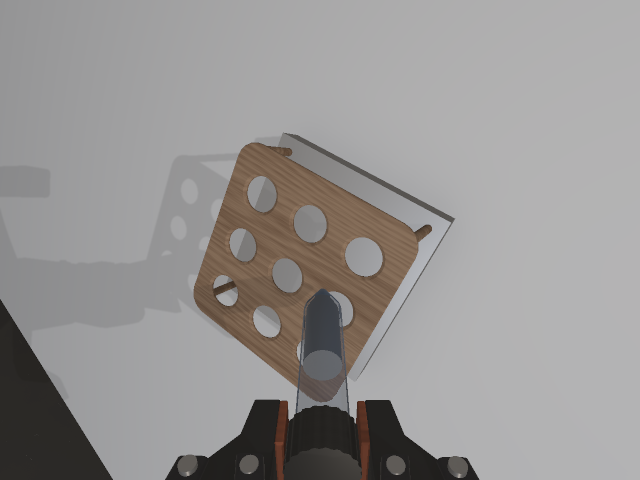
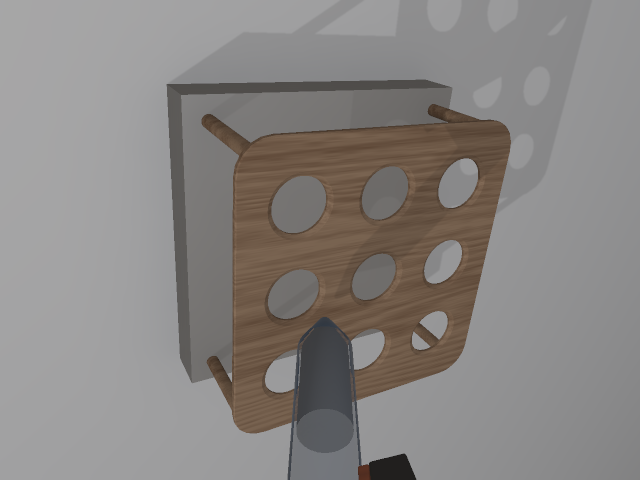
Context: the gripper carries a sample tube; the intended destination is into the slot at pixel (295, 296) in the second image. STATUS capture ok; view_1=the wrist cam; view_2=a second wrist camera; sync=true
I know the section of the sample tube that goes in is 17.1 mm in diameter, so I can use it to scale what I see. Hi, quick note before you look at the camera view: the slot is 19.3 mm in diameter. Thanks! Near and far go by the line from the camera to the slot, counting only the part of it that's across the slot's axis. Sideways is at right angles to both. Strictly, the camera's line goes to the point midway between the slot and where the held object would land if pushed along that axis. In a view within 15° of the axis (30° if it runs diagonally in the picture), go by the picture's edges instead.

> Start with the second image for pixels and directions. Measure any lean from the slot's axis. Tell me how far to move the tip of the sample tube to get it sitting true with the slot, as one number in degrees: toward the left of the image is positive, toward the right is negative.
22°
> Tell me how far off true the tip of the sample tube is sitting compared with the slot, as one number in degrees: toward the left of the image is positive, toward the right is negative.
-22°
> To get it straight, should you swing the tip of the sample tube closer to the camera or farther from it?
closer
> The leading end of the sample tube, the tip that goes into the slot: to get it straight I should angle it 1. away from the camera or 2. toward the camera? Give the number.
2
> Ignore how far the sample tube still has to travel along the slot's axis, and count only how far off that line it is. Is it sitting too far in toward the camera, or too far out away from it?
Too far out away from it
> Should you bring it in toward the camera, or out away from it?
In toward the camera
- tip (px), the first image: (322, 292)
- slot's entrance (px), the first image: (334, 310)
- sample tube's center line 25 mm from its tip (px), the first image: (322, 323)
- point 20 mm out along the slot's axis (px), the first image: (316, 325)
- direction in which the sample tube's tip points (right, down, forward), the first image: [0.01, -0.41, 0.91]
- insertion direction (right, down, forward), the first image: [0.44, -0.17, 0.88]
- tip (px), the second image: (324, 322)
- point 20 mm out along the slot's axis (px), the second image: (325, 329)
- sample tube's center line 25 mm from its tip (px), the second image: (324, 369)
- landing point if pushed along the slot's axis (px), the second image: (316, 312)
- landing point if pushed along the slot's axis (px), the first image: (328, 288)
